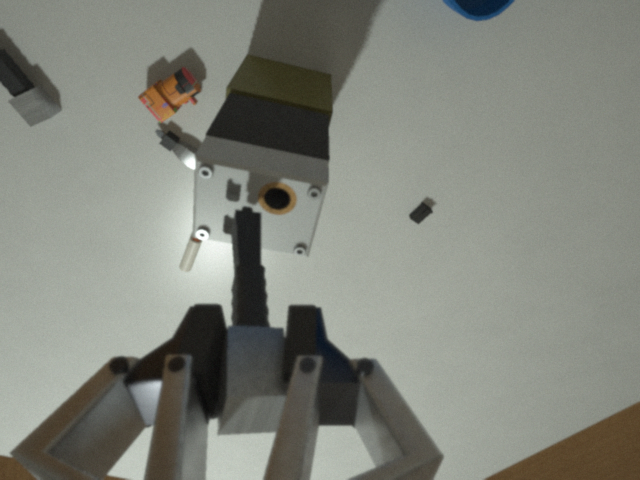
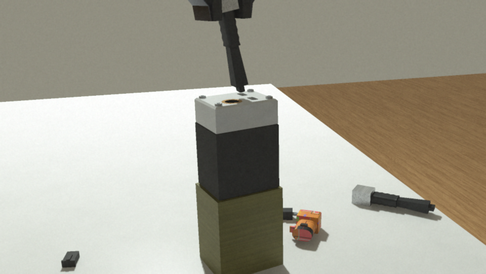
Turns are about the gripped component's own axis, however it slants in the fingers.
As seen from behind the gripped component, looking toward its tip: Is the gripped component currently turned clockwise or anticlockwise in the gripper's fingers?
Clockwise
